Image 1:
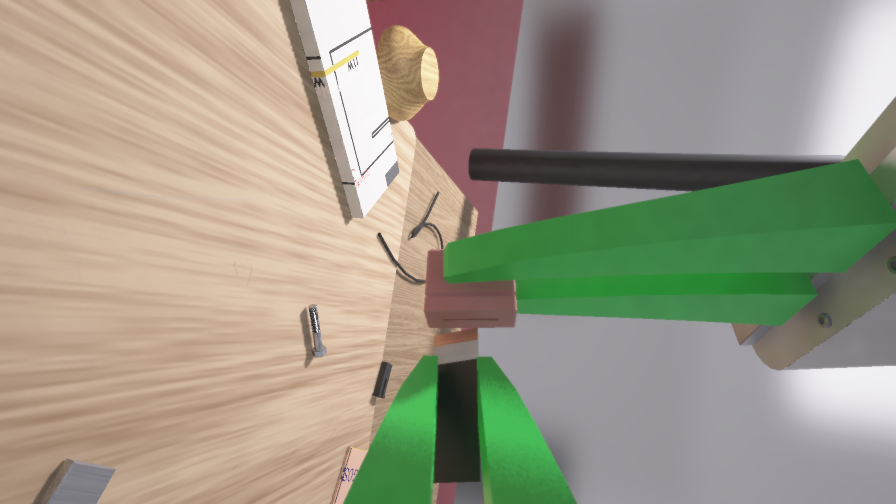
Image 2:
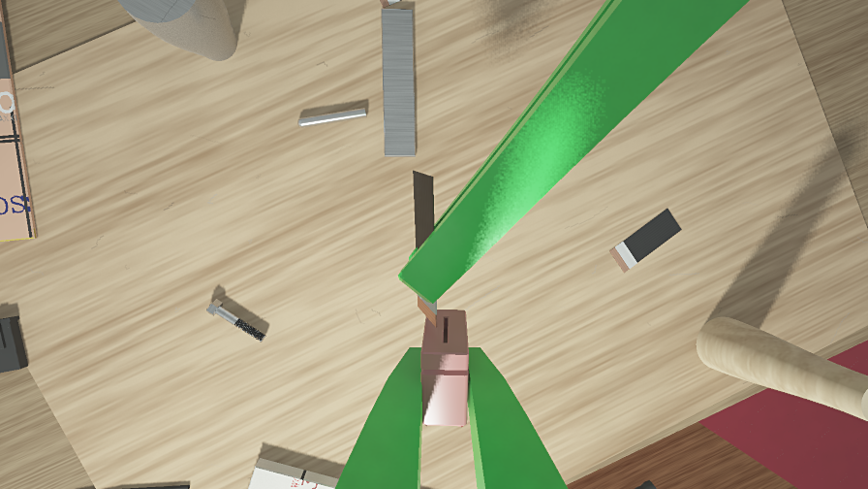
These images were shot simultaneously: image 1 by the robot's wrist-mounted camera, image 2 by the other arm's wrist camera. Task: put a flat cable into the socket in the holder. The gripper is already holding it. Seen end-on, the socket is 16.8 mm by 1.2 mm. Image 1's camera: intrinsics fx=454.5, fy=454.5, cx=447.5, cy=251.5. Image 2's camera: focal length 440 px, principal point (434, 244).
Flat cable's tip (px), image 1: (455, 332)
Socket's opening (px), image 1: (470, 320)
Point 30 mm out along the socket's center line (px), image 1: (470, 418)
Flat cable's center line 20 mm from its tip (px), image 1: (454, 394)
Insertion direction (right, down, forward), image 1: [0.03, -0.83, 0.55]
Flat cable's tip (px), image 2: (427, 316)
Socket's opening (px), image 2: (445, 328)
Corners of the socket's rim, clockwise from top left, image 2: (444, 316), (448, 316), (447, 342), (442, 342)
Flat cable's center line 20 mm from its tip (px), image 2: (425, 254)
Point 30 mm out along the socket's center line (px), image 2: (446, 230)
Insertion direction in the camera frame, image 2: [0.00, 0.96, 0.27]
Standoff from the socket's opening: 2 mm
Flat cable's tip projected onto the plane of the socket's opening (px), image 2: (427, 320)
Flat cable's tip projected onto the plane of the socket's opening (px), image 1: (455, 327)
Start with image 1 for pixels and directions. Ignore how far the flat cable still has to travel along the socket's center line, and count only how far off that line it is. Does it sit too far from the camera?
Yes.
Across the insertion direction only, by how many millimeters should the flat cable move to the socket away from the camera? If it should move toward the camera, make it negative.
-6 mm
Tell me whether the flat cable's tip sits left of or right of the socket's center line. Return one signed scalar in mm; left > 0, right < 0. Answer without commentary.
5
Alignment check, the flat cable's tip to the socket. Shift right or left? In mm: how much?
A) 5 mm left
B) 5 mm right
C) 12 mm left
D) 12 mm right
B
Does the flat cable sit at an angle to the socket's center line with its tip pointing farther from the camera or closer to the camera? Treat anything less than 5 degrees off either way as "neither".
neither
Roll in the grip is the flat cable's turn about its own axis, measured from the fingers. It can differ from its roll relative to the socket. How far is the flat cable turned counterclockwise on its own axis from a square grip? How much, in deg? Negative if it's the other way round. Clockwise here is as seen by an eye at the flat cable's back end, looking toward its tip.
29
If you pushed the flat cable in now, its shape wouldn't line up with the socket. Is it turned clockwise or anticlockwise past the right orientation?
It's turned anticlockwise past it.
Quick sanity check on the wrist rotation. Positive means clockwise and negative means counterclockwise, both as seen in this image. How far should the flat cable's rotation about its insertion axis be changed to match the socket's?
24°
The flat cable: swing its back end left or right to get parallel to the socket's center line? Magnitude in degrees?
1 degree left
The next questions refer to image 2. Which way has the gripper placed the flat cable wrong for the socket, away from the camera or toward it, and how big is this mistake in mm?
Away from the camera, 5 mm.
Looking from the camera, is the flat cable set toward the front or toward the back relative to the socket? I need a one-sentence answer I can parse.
It is set toward the back.
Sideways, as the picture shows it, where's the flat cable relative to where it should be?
Too far left
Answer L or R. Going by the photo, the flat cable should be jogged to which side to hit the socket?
R
